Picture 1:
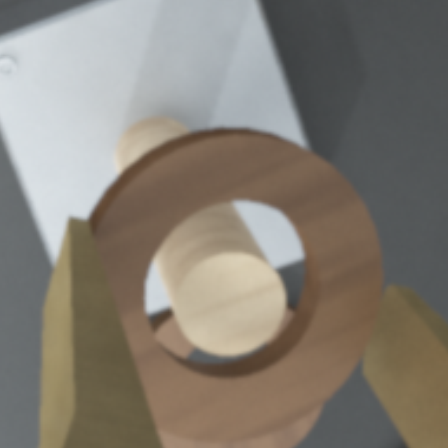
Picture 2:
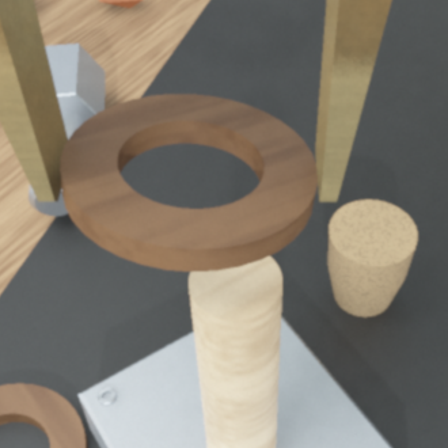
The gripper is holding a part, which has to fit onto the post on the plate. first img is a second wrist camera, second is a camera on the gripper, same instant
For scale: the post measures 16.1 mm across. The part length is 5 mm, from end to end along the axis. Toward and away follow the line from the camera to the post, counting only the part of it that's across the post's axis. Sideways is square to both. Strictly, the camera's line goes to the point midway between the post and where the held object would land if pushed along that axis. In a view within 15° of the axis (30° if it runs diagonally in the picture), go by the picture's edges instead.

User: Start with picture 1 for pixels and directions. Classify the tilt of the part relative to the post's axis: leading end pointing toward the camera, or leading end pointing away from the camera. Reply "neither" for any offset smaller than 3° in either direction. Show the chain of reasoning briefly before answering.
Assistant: Leading end at [220, 277]
10 mm back along its center line: [249, 305]
If it were straight, that would be at [238, 313]
The difference has a component of 1.9 px toward the camera
At about 7.29 px/mm, that's 1.9 / 7.29 = 0.3 mm
Its tail end leans asin(0.3 / 10) = 2° that way, so its leading end points away from the camera
Answer: neither
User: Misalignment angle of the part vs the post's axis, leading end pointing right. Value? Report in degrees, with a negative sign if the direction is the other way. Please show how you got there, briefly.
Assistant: Leading end at [220, 277]
10 mm back along its center line: [249, 305]
If it were straight, that would be at [238, 313]
The difference has a component of 12.7 px right
At about 7.98 px/mm, that's 12.7 / 7.98 = 1.6 mm
Its tail end leans asin(1.6 / 10) = 9° that way, so its leading end points left
Answer: -9
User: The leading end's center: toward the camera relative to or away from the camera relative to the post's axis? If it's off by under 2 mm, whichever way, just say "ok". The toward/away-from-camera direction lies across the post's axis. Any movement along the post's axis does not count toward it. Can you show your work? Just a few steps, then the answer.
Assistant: Picture 1: leading end at [220, 277], post at [230, 304]
Picture 2: leading end at [190, 184], post at [235, 280]
Let g be the gap along the axis, d the offset away from picture 1's camera, and s the offset to the right in picture 1
s ≈ 0.4 mm
In picture 1 it looks -3.6 mm out along the axis: 0.49 g + 0.87 d = -3.6
In picture 2 it looks 16.2 mm out along the axis: 0.61 g - 0.63 d + 0.48 s = 16.2
Solving: g = 13.9 mm, d = -12.0 mm
Answer: Toward
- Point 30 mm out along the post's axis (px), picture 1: [287, 418]
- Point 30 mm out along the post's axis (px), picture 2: [230, 151]
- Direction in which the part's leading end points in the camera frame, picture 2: [-0.10, 0.76, 0.65]
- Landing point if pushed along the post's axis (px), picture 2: [195, 239]
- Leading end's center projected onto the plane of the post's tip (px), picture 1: [198, 234]
